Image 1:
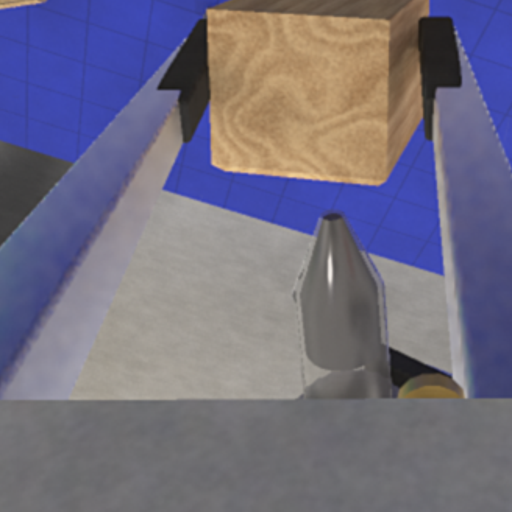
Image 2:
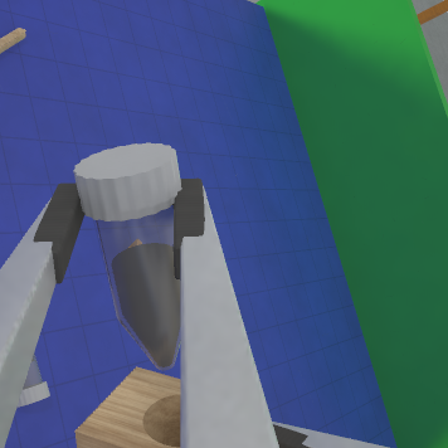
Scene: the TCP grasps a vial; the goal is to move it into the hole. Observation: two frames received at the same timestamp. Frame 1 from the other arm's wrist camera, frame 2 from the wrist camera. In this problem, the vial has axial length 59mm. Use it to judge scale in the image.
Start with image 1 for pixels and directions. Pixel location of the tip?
(332, 214)

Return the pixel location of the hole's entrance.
(329, 151)

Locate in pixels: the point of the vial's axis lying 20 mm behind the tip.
(339, 296)

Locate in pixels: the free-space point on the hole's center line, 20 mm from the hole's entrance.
(329, 243)

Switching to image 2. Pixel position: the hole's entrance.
(182, 419)

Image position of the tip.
(165, 364)

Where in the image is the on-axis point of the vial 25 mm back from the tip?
(149, 285)

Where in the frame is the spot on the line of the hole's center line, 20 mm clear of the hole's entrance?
(180, 358)

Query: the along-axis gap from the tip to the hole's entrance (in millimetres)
16.0

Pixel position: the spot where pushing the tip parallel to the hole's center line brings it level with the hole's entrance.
(168, 412)

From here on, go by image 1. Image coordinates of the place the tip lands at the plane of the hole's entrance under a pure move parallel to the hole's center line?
(332, 142)

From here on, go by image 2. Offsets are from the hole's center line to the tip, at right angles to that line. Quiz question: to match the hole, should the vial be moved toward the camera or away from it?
Toward it

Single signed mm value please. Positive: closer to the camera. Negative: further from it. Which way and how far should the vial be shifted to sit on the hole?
3.2

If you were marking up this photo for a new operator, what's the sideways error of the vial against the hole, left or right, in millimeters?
Left, 4.0 mm

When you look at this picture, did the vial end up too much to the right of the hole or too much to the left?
left

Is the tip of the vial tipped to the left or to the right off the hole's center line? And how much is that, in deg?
6.7° right

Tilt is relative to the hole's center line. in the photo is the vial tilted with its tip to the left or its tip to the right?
right

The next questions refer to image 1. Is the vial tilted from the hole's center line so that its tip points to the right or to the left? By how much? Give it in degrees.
4.7° left
